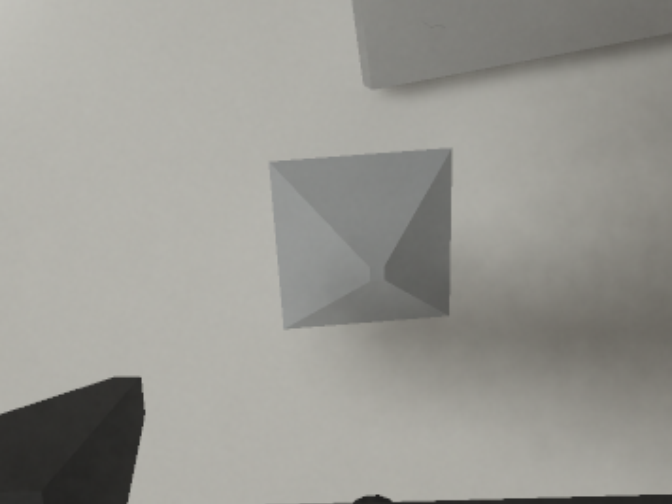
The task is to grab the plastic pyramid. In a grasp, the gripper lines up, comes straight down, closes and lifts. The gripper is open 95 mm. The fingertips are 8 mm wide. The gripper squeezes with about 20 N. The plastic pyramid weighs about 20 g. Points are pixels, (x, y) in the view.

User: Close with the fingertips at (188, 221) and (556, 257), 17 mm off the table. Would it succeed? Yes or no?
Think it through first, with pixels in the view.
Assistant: Way in: clear.
The fingers overlap it by 9 mm from their tips.
They meet a corner or a slope.
That's too steep for friction to hold.
Answer: No
